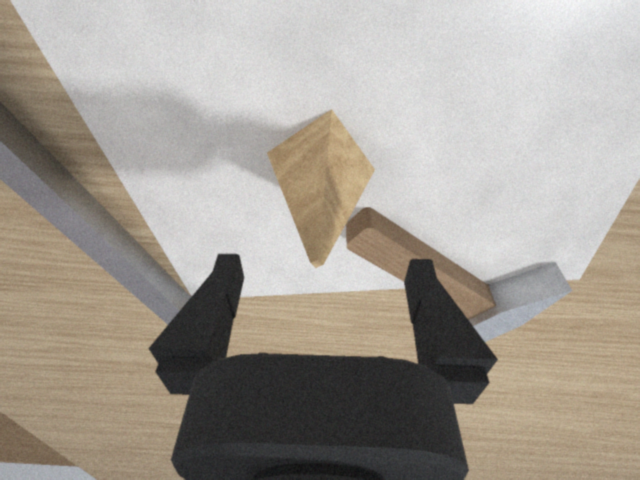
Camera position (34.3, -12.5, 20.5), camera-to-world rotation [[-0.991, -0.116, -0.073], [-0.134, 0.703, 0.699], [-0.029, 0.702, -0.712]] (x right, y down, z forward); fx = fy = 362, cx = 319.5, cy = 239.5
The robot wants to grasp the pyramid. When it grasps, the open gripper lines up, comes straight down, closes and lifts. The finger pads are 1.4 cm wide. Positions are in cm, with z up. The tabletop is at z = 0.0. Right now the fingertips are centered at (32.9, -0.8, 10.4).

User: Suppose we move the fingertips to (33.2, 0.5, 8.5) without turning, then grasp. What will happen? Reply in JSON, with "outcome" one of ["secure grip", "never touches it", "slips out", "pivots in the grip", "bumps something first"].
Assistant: {"outcome": "secure grip"}

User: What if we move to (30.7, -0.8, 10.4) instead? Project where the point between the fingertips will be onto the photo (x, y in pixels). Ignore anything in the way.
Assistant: (373, 274)

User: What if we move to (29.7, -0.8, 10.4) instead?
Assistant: (396, 276)

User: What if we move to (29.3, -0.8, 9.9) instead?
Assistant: (403, 269)

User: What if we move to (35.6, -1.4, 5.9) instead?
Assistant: (274, 187)

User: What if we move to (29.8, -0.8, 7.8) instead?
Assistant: (389, 235)

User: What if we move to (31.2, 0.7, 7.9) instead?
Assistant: (354, 255)
